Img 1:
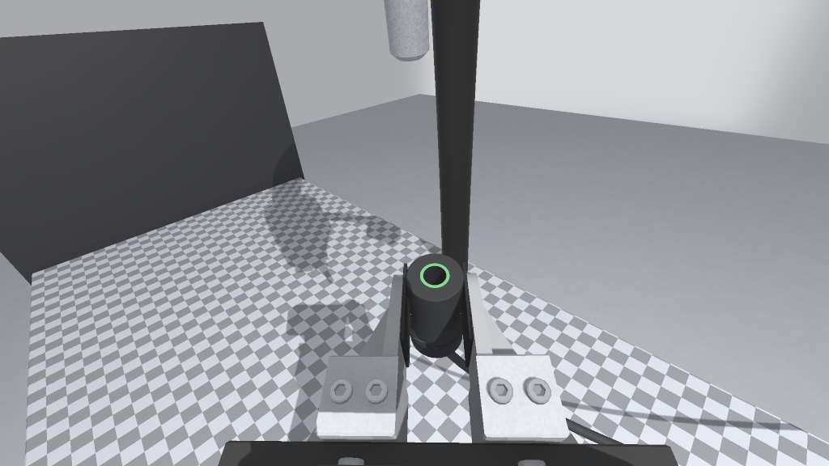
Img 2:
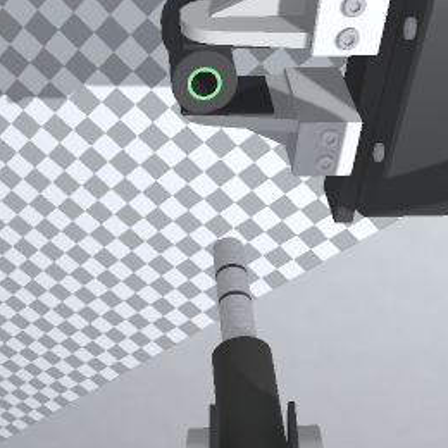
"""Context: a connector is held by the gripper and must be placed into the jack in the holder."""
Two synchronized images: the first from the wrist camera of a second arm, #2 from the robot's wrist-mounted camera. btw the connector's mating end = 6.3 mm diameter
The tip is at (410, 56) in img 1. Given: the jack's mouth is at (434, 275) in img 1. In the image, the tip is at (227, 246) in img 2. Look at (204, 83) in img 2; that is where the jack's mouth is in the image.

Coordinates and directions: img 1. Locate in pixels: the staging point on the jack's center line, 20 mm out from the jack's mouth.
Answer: (433, 231)
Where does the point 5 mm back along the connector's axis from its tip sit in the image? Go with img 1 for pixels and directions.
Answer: (407, 20)
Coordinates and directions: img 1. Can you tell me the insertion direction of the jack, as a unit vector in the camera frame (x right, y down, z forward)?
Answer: [0.06, 0.67, 0.74]
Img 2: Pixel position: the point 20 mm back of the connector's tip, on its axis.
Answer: (236, 315)
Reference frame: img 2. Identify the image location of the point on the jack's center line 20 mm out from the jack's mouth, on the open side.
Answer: (210, 123)
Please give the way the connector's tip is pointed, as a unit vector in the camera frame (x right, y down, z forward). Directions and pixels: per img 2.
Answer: [-0.03, -0.74, 0.67]
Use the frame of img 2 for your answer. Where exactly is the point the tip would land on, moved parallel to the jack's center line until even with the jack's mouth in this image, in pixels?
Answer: (204, 94)
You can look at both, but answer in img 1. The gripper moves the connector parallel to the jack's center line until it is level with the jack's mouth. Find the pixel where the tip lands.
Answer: (424, 275)
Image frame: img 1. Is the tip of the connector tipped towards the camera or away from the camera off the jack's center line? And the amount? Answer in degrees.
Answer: 1° towards
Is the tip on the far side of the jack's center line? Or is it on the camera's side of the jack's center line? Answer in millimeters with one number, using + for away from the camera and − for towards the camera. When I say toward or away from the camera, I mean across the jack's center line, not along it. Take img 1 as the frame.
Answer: -0.1
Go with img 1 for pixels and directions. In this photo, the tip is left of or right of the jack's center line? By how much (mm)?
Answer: 3.0 mm left
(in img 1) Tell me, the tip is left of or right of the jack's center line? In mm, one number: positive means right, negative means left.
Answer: -3.0
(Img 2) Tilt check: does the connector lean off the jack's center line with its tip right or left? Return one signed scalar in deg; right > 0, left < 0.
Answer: +1
